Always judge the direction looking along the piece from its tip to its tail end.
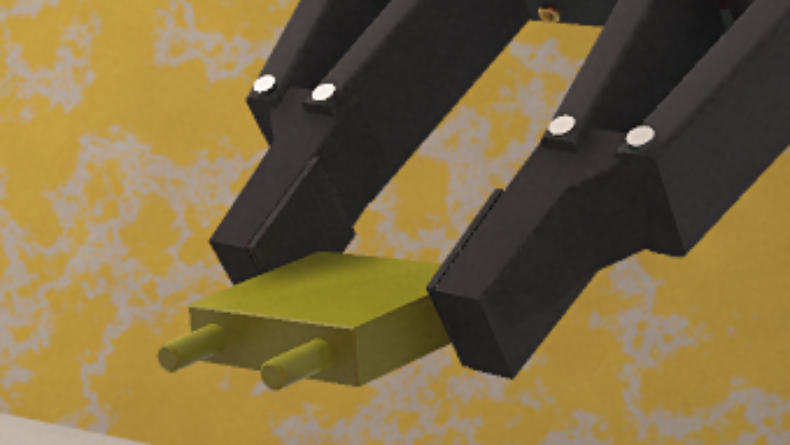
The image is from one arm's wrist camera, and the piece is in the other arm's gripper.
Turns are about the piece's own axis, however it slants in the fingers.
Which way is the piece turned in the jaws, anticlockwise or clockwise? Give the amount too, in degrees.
6° anticlockwise
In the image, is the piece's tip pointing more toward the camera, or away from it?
Toward
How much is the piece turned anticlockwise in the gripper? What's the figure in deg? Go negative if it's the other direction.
6
